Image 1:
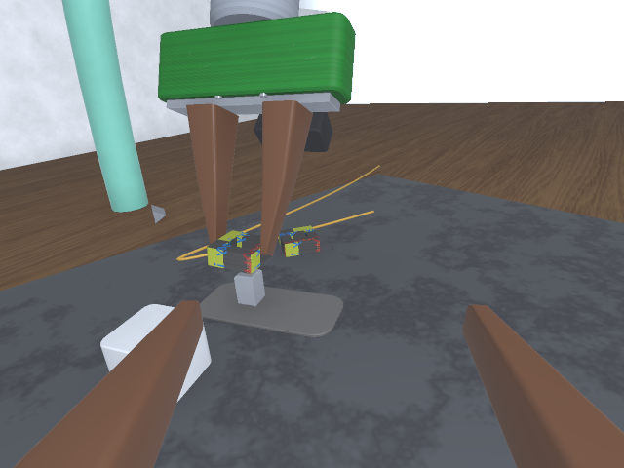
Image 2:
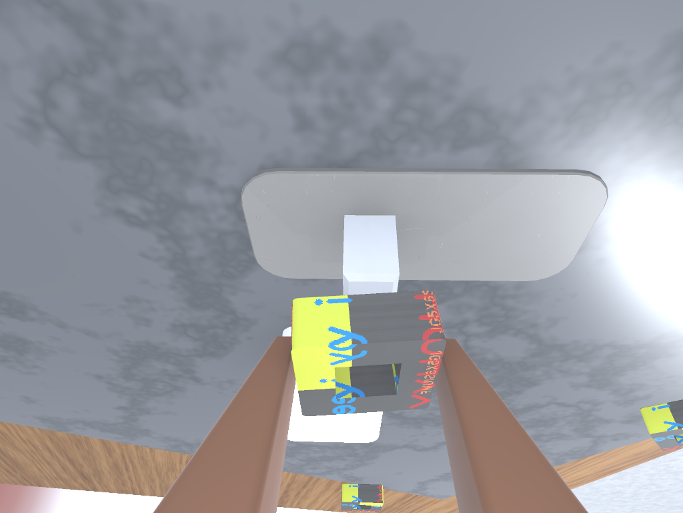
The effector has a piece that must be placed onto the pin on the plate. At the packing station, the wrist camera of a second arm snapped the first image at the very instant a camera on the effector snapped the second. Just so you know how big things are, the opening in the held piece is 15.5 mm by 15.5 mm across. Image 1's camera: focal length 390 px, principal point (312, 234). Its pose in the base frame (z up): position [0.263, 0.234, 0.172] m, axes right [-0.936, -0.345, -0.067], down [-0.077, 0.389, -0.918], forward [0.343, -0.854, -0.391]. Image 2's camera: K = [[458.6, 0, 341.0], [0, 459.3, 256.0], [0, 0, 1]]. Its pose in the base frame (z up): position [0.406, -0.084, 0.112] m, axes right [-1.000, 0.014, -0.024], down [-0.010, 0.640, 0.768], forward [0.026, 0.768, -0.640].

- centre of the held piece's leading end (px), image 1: (241, 259)
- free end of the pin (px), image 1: (247, 272)
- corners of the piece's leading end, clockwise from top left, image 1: (206, 265), (232, 247), (273, 255), (251, 274)
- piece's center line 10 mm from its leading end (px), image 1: (240, 247)
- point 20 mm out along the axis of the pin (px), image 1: (244, 247)
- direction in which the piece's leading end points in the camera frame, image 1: [-0.04, 0.93, 0.37]
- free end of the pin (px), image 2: (370, 294)
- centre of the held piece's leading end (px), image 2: (362, 334)
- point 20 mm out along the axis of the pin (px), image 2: (371, 361)
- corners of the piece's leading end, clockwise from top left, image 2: (291, 297), (434, 289), (419, 363), (302, 370)
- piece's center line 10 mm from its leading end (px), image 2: (365, 367)
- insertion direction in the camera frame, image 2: [0.02, -0.77, 0.64]
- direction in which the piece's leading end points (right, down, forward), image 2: [-0.06, -0.73, 0.69]
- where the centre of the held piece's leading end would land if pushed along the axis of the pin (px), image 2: (361, 299)
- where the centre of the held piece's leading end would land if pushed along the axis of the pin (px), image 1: (243, 273)
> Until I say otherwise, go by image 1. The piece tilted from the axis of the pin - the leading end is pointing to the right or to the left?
left
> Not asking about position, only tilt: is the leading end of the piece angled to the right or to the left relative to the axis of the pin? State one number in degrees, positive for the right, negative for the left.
-6
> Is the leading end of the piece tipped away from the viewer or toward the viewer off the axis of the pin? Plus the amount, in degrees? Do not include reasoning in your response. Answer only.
0°
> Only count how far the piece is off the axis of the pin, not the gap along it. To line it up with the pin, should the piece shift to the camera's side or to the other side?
the other side
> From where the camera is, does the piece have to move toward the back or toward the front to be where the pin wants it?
back
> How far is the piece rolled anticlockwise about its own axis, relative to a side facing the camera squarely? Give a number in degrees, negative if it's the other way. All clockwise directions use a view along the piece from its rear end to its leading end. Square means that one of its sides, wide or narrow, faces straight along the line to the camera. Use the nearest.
-31
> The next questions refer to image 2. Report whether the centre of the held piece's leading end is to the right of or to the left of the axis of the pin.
left
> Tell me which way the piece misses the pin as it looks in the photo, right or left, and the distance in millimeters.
Left, 2.3 millimeters
